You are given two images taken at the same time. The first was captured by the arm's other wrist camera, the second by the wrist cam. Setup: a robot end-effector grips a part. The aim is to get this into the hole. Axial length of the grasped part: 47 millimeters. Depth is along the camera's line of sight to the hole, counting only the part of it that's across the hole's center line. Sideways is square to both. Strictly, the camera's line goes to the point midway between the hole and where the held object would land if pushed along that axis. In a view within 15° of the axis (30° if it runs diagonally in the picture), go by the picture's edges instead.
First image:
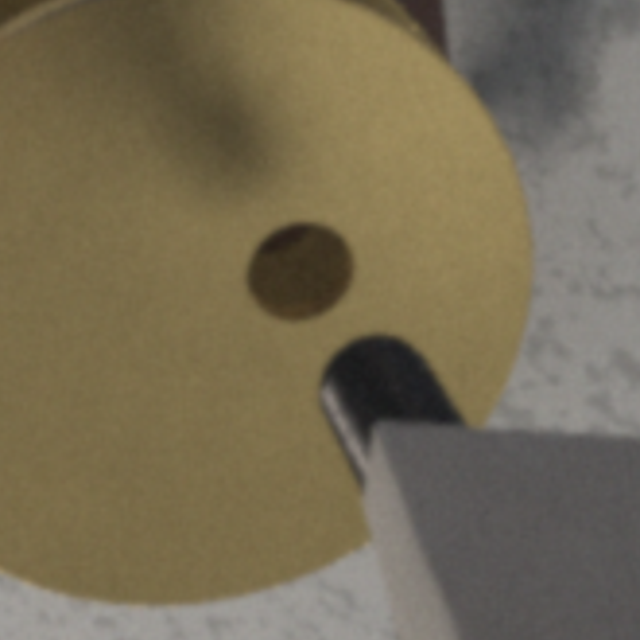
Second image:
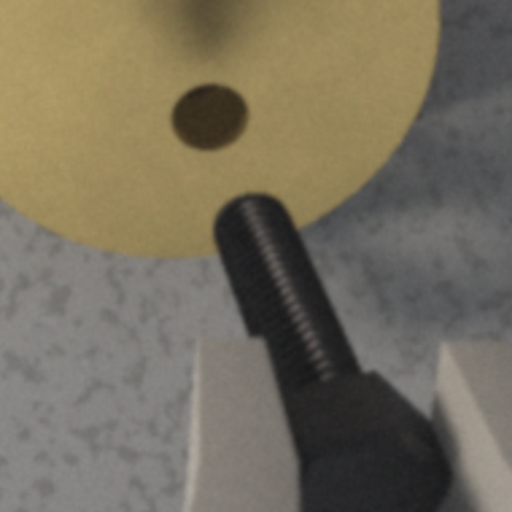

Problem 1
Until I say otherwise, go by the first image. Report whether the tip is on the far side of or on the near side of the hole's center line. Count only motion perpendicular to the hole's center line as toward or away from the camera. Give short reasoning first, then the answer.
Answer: The first image: tip at [373, 384], hole at [300, 272]
The second image: tip at [250, 224], hole at [210, 117]
Let g be the gap along the axis, d the offset away from the first image's camera, and s the offset to the right in the first image
s ≈ 1.2 mm
In the first image it looks 11.2 mm out along the axis: 0.51 g + 0.86 d - 0.01 s = 11.2
In the second image it looks 2.1 mm across the axis (right is positive): -0.96 d + 0.28 s = 2.1
Solving: g = 25.1 mm, d = -1.8 mm
Answer: Near side
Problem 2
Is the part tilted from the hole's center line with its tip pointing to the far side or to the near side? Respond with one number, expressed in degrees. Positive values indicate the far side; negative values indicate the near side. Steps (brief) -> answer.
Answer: Tip at [373, 384]
10 mm back along its center line: [403, 437]
If it were straight, that would be at [406, 447]
The difference has a component of 9.4 px to the near side
At about 10.31 px/mm, that's 9.4 / 10.31 = 0.9 mm
Its rear end leans asin(0.9 / 10) = 5° that way, so its tip points to the far side
Answer: +5
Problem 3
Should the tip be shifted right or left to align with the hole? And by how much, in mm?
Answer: 1.2 mm left
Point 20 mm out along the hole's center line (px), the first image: [353, 375]
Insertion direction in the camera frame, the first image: [-0.13, -0.37, 0.92]
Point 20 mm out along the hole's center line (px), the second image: [227, 199]
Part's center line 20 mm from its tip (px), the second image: [291, 324]
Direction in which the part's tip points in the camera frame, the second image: [-0.09, -0.44, 0.89]
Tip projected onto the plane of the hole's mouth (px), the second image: [225, 118]
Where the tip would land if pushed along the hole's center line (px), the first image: [303, 251]
